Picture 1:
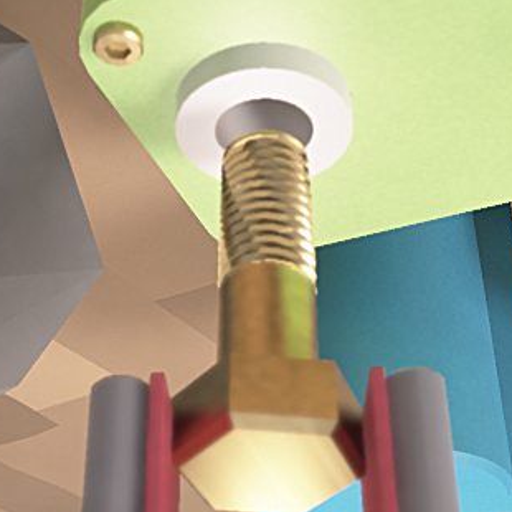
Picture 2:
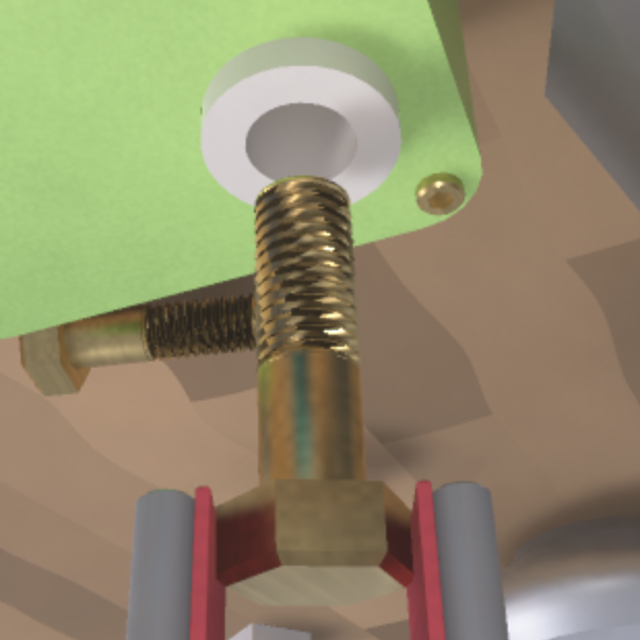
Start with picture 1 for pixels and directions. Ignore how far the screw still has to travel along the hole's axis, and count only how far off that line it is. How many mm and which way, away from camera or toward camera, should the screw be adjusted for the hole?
1.9 mm away from the camera.

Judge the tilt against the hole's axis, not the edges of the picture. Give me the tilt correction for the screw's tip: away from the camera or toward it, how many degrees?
Toward the camera, 8°
